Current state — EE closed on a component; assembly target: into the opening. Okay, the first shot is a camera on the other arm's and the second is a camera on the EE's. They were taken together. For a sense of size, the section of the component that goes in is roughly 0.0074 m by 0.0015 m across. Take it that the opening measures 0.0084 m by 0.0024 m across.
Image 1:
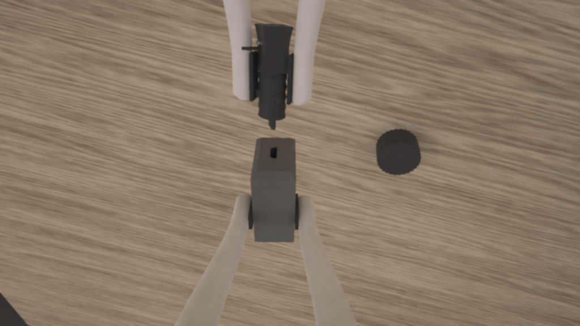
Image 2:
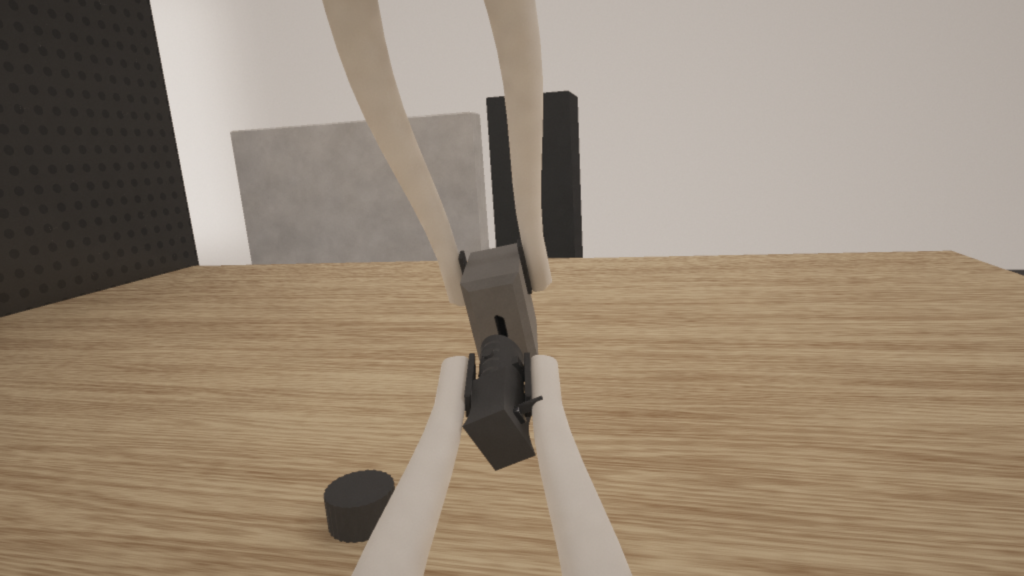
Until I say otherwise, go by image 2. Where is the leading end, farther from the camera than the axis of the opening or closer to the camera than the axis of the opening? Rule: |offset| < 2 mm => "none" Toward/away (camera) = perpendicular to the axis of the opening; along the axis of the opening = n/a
none

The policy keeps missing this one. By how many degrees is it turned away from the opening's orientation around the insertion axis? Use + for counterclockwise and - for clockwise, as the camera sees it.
15.7°

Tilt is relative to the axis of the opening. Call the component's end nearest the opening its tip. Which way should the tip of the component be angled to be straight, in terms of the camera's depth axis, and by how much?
Away from the camera, 10.6°

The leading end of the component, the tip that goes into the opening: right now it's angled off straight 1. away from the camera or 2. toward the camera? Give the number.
2

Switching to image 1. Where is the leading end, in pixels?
x=271, y=127

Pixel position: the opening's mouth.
x=273, y=152

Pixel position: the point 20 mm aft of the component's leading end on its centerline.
x=272, y=76

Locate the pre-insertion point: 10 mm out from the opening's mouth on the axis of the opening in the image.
x=273, y=132

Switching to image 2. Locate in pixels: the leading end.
x=502, y=345

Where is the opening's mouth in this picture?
x=501, y=328

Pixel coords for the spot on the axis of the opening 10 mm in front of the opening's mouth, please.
x=500, y=341

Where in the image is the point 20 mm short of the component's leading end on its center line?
x=501, y=391

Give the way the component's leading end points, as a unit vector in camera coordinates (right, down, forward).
[0.01, -0.49, 0.87]

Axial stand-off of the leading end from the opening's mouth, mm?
12.0 mm

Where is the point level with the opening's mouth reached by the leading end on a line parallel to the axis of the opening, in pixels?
x=504, y=329

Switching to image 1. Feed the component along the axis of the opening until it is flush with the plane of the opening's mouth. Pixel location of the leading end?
x=272, y=151

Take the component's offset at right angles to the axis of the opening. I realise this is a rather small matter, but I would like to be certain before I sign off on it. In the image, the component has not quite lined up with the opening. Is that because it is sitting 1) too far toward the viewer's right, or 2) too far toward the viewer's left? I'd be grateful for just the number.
2
